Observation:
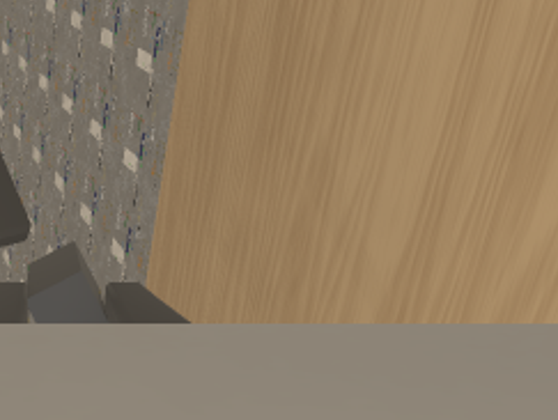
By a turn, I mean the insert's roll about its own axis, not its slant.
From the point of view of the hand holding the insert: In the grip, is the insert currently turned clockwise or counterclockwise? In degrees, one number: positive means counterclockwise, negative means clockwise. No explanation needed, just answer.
28
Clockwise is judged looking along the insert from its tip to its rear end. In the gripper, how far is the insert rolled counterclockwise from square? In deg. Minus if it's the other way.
-28
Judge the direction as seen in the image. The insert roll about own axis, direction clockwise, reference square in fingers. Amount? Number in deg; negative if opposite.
-28
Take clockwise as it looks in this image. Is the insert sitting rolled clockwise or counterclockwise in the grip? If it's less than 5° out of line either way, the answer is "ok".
counterclockwise
